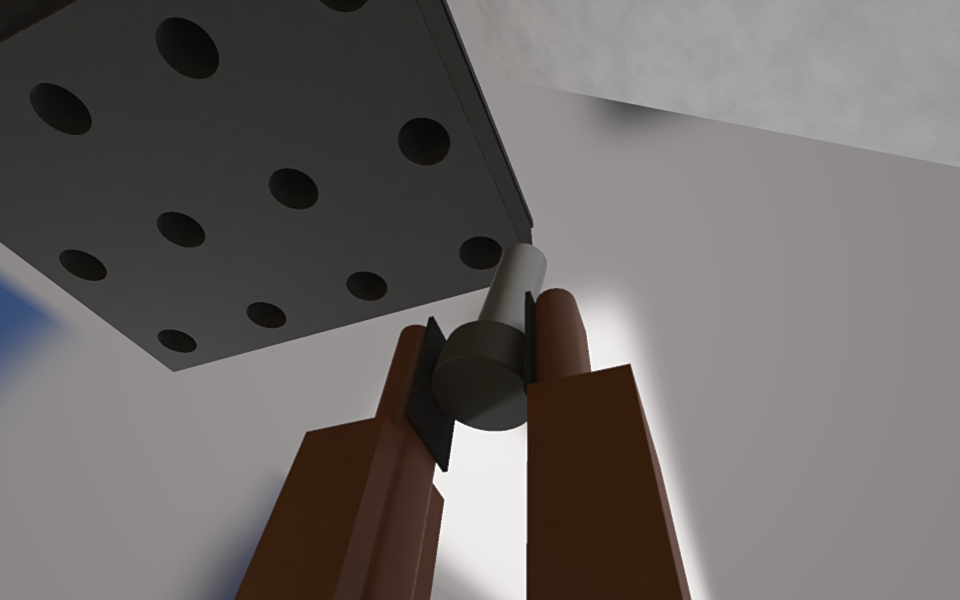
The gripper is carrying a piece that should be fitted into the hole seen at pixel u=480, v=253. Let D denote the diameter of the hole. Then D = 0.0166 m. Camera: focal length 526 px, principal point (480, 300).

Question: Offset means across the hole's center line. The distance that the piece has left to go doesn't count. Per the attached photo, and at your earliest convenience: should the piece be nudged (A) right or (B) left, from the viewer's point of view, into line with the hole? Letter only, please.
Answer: B

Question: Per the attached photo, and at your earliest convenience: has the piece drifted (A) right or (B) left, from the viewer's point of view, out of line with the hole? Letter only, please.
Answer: A

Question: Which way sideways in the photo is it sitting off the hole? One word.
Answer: right

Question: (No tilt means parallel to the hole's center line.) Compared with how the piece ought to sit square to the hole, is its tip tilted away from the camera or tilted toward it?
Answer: Away from the camera

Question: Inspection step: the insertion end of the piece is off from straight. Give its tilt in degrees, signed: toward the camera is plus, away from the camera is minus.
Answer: -9°

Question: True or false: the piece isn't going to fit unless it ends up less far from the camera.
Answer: False

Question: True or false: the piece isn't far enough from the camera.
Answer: True

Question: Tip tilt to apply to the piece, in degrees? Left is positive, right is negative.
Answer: +13°

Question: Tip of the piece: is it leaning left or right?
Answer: Right.

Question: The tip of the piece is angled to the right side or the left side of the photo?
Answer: It is angled to the right side.
